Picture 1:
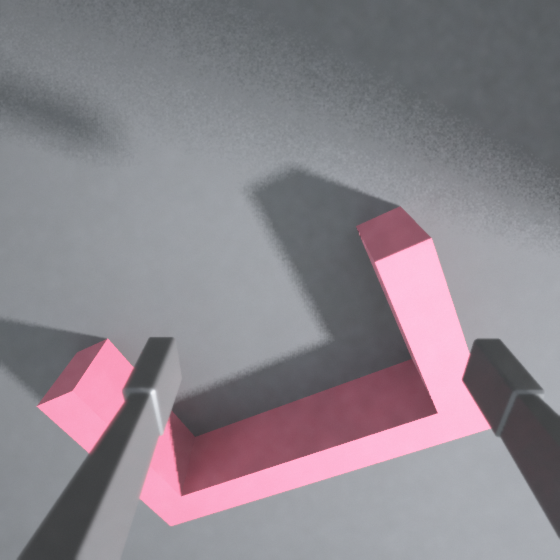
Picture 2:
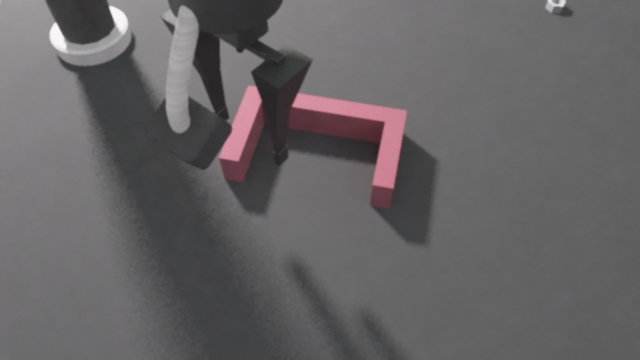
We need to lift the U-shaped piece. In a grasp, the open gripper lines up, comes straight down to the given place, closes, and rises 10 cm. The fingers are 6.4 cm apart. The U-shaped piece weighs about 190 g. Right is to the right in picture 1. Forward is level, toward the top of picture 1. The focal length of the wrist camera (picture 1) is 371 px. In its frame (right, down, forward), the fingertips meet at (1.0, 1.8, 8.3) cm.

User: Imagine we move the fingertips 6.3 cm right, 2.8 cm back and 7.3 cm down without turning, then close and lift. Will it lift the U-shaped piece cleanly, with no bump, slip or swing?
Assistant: No
